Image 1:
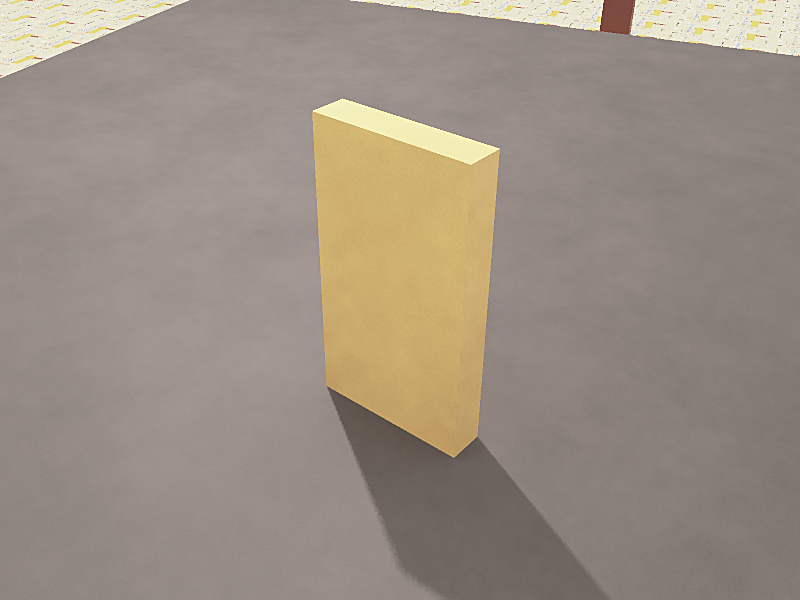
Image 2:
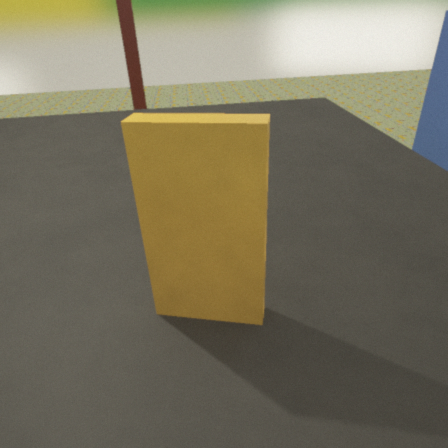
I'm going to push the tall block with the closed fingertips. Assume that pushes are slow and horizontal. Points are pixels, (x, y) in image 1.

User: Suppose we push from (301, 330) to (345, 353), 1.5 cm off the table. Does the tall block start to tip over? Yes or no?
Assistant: No
